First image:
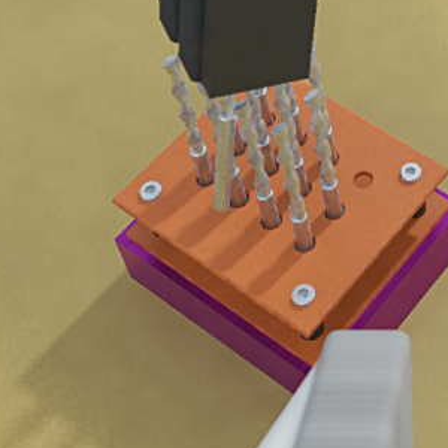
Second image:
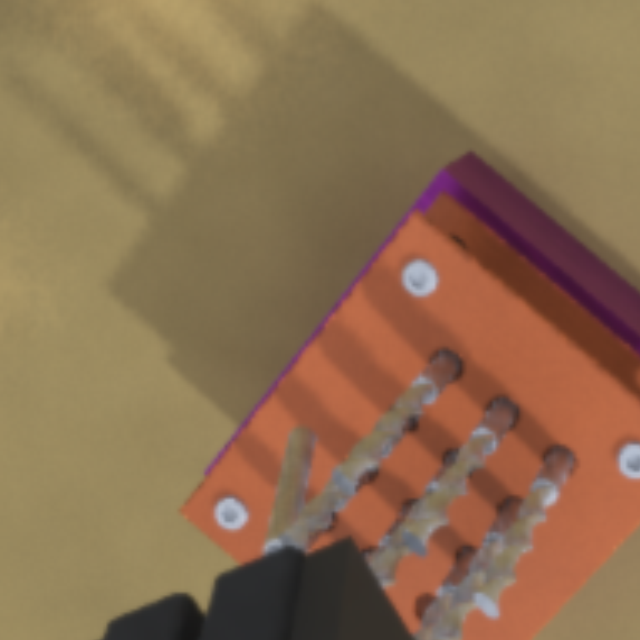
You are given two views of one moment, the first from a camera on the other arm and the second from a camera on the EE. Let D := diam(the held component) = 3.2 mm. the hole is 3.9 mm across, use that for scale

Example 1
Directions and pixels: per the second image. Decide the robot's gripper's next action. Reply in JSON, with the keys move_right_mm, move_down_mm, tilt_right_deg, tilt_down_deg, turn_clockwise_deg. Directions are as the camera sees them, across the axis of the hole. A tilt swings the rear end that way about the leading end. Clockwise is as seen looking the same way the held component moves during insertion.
{"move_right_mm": 11.6, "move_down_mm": 25.3, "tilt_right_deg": -13, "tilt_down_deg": -11, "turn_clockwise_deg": 0}
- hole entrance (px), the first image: (362, 179)
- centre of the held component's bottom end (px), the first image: (221, 206)
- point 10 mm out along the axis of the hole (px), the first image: (357, 151)
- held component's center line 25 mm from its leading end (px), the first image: (228, 105)
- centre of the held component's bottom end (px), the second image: (302, 436)
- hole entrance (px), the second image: (427, 609)
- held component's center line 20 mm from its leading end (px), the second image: (281, 537)
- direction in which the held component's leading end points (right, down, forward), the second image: [0.00, -0.41, 0.91]
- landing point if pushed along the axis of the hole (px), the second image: (334, 406)
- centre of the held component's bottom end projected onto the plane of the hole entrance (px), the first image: (230, 237)
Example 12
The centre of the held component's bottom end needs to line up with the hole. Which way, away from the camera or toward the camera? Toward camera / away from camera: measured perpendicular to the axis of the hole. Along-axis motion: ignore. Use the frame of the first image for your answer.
away
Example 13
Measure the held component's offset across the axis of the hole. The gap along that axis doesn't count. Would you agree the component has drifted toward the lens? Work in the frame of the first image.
Yes
